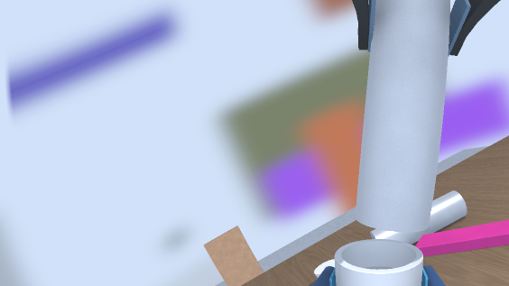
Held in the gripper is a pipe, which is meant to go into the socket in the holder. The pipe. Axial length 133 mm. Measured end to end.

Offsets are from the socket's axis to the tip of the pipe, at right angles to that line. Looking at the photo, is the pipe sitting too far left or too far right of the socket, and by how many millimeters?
Too far right, 7.0 mm
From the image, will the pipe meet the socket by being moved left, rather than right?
Yes
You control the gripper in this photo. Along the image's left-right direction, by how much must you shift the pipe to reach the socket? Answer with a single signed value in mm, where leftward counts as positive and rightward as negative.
+7.0 mm
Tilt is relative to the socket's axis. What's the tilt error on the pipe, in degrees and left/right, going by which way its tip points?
6° left
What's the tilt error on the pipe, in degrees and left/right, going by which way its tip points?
6° left
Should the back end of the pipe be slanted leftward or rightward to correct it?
It should be slanted leftward.
